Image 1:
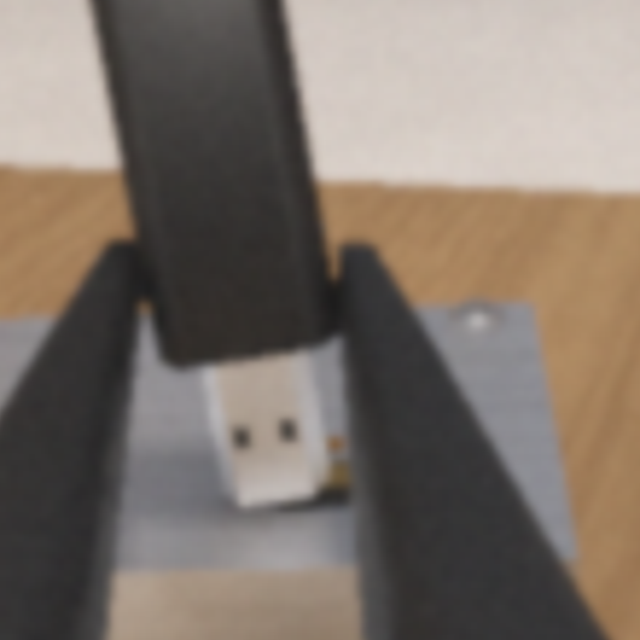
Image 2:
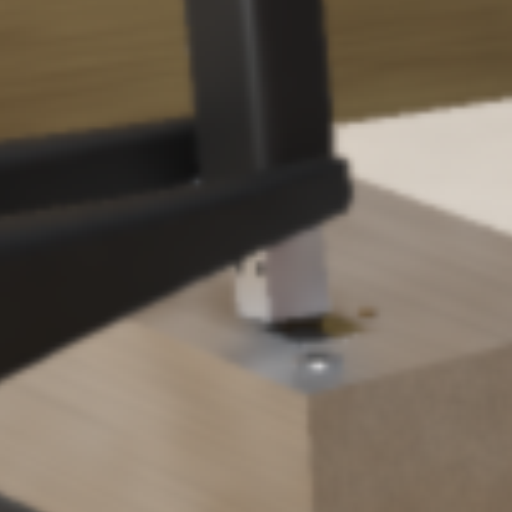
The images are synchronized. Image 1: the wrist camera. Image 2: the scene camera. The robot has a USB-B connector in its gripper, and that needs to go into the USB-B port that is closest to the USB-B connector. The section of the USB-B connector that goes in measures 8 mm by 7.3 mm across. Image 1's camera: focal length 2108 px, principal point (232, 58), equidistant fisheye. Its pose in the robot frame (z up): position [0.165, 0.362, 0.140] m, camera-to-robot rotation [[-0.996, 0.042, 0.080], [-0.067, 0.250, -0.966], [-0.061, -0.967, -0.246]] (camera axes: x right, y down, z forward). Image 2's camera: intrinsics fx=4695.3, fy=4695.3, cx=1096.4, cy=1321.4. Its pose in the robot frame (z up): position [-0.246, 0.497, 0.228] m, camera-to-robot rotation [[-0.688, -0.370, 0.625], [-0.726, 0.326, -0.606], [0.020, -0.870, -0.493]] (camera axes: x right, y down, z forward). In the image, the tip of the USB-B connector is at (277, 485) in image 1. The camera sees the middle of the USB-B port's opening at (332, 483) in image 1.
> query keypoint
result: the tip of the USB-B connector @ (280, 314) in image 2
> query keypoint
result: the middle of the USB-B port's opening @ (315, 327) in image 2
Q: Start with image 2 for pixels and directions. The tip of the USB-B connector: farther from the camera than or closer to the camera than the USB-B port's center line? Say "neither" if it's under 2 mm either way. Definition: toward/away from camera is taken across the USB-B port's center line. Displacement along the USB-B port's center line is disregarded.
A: farther

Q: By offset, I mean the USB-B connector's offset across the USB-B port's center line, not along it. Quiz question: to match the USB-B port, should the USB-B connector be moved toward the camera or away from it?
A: Toward it
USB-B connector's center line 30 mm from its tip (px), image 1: (208, 109)

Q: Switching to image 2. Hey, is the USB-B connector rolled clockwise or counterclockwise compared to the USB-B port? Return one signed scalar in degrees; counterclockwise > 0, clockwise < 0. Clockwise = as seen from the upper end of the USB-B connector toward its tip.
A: 3
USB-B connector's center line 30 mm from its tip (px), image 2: (256, 32)
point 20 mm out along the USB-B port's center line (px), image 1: (320, 241)
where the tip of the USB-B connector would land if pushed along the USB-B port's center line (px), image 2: (281, 321)

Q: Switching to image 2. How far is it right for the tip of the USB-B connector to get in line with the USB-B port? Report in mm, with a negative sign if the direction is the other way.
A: 3.6

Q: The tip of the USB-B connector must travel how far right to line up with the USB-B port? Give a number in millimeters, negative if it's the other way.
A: 3.6

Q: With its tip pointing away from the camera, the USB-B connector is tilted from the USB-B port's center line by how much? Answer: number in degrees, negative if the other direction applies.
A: -7

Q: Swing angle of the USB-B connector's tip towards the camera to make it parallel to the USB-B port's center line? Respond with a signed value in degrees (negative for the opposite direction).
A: -7
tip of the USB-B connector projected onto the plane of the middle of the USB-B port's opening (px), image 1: (277, 494)
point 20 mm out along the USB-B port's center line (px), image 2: (304, 145)
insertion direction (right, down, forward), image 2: [-0.02, 0.87, 0.49]

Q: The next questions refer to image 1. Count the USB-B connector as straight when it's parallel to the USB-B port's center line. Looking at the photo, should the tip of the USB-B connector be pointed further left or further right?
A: It should be pointed further left.

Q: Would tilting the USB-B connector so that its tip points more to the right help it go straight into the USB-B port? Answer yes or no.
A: no

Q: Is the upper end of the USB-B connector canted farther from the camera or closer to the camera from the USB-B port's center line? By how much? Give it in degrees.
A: farther, 3 degrees

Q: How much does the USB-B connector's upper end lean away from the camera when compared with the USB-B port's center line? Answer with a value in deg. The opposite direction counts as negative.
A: 3

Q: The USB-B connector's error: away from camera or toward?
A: Toward the camera.
